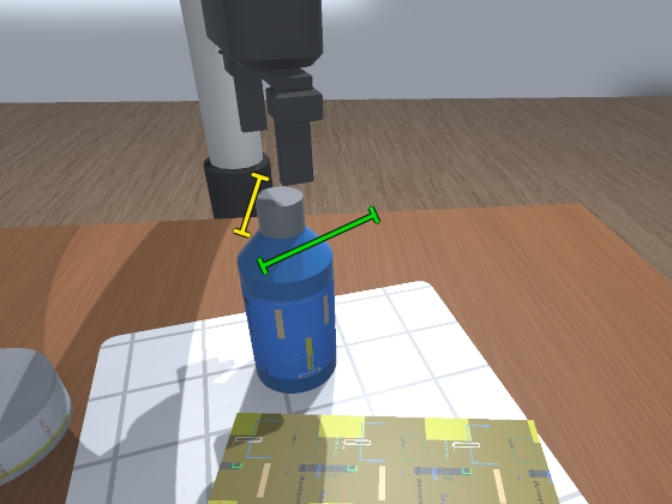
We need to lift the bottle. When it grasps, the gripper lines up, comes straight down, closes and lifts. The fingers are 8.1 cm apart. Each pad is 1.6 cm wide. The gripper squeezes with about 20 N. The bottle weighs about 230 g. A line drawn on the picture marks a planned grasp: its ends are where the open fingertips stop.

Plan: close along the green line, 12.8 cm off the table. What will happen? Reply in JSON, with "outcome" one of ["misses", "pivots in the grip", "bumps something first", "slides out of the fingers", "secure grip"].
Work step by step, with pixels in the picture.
Open fingertips: (262, 266) and (374, 215)
Way in: clear.
Between the pads: nothing. They close 1.8 cm to the side of it.
Answer: {"outcome": "misses"}
